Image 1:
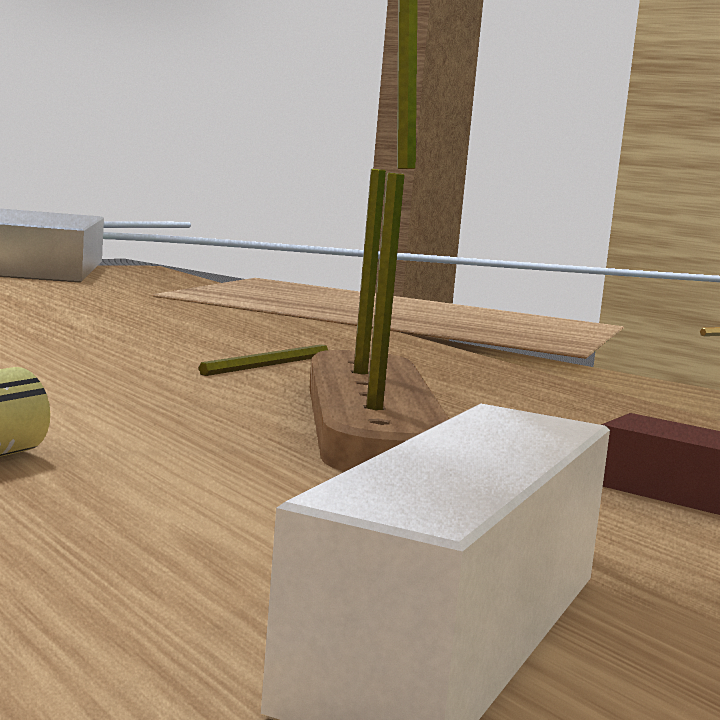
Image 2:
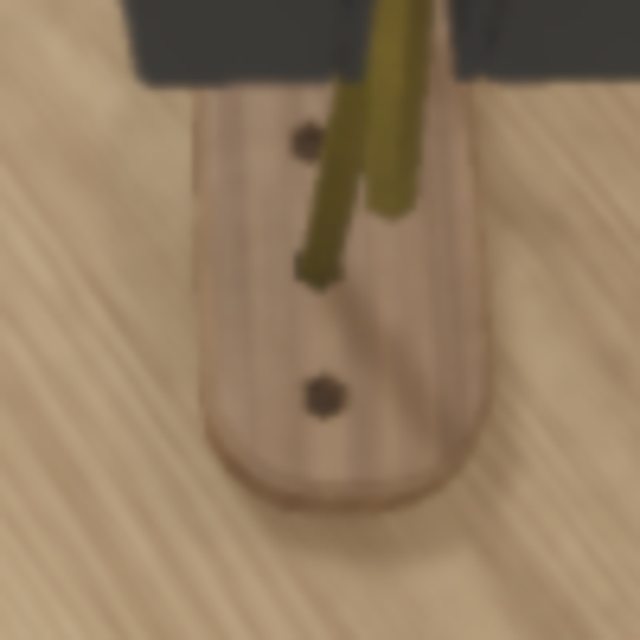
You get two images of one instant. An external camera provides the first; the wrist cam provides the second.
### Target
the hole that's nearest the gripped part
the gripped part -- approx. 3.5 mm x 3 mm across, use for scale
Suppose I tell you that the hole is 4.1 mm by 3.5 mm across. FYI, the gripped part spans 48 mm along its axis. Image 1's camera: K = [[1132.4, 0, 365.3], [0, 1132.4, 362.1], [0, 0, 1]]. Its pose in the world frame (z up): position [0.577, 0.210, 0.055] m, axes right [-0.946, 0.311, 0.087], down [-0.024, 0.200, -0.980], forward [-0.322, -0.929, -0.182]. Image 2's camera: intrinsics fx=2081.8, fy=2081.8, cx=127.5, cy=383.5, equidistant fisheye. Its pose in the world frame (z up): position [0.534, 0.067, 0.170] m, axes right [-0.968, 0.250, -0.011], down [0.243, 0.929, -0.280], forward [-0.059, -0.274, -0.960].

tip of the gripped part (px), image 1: (406, 168)
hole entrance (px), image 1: (380, 421)
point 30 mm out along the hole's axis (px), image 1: (395, 253)
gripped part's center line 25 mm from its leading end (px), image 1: (407, 16)
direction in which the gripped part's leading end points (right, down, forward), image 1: [0.00, 0.98, 0.18]
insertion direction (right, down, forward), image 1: [-0.09, 0.98, 0.18]
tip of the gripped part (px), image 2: (390, 197)
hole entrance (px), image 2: (325, 396)
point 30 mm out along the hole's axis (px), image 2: (360, 274)
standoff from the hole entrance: 44.6 mm
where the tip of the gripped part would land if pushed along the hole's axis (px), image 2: (330, 398)
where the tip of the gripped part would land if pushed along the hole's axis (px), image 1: (382, 422)
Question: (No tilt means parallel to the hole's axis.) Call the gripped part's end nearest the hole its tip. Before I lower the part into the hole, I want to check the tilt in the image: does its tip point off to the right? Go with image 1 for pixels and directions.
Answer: Yes
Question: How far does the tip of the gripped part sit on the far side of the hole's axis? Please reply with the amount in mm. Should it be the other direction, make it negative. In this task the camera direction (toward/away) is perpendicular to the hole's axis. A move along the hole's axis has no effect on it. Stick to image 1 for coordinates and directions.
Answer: -0.2
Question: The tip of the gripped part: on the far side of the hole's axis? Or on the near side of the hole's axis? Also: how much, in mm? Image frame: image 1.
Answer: near side, 0.2 mm
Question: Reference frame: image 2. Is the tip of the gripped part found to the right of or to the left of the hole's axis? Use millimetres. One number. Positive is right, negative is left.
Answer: 0.5
